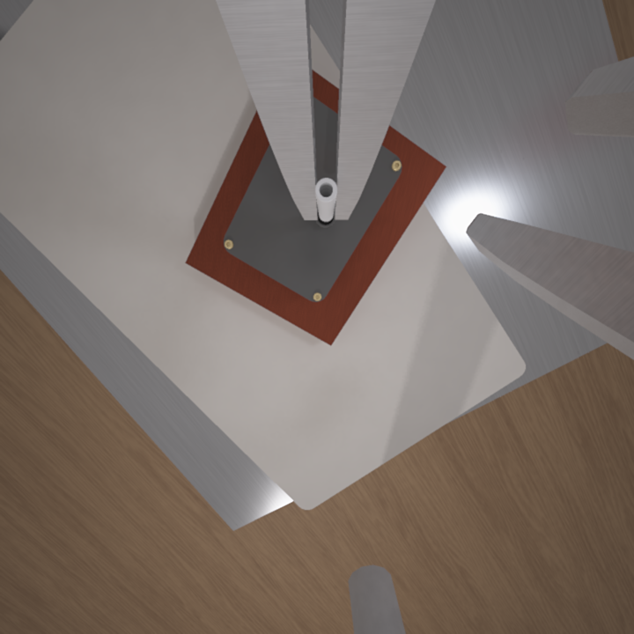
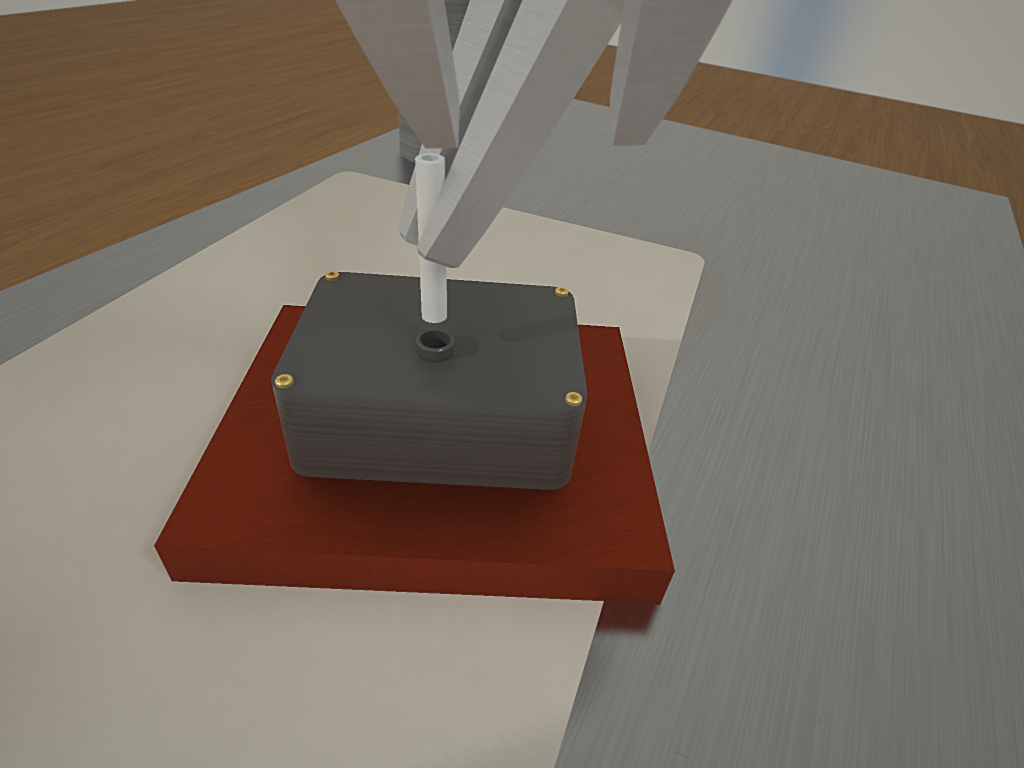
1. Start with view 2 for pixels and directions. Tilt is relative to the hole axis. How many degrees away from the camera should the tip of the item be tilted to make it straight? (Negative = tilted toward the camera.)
2.3°

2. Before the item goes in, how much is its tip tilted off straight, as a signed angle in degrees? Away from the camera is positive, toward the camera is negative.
-2.3°
